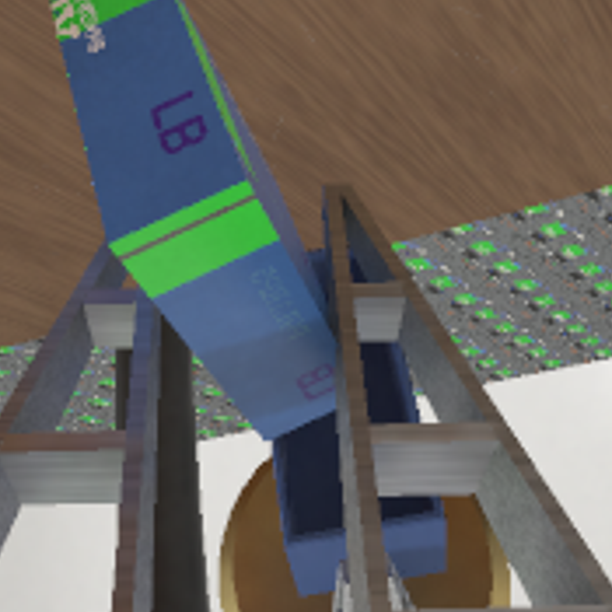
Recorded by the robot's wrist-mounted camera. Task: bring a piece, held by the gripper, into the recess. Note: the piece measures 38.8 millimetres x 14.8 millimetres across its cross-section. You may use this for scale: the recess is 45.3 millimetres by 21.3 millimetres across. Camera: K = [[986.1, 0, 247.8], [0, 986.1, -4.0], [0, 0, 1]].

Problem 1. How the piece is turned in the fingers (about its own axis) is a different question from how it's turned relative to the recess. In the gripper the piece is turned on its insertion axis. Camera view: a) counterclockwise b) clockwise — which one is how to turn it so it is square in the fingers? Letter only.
b

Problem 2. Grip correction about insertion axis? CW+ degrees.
+17°

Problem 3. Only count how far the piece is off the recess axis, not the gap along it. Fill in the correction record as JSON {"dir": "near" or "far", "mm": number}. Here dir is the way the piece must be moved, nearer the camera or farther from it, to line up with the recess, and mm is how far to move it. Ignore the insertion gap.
{"dir": "near", "mm": 2}

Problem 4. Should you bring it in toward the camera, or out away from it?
In toward the camera

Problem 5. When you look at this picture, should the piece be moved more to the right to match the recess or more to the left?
right

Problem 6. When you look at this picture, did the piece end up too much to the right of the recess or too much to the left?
left

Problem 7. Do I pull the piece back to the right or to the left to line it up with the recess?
right

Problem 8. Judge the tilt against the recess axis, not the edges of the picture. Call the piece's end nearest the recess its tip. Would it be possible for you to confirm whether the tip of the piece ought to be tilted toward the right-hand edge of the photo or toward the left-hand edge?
It ought to be tilted toward the left-hand edge.

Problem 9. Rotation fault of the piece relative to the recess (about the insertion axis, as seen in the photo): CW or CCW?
CCW

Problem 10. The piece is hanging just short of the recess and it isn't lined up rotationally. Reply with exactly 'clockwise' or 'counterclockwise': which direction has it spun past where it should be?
counterclockwise
